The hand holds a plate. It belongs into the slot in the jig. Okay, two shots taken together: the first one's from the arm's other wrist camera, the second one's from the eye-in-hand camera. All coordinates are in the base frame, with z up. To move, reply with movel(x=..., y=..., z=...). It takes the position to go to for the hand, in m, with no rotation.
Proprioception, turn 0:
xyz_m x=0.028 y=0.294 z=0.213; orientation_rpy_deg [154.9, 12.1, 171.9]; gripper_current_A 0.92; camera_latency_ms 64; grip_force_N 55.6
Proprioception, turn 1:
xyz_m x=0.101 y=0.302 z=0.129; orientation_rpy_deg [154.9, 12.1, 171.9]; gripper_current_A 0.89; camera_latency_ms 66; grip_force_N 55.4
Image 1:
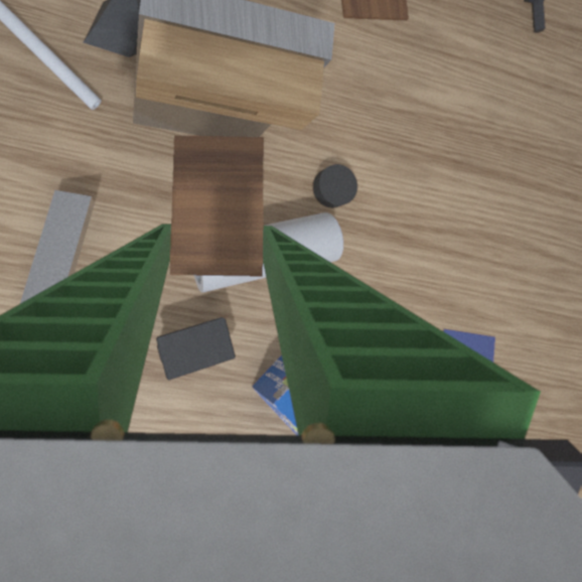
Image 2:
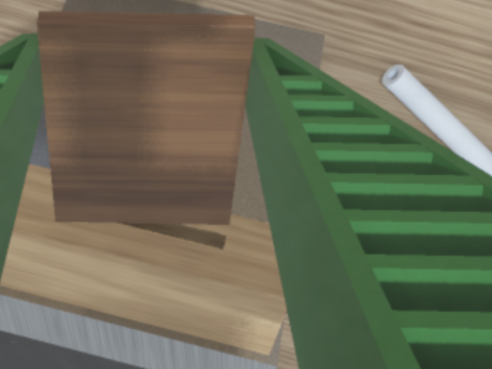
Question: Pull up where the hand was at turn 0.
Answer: x=0.028 y=0.294 z=0.213

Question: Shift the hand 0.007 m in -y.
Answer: movel(x=0.101, y=0.295, z=0.129)
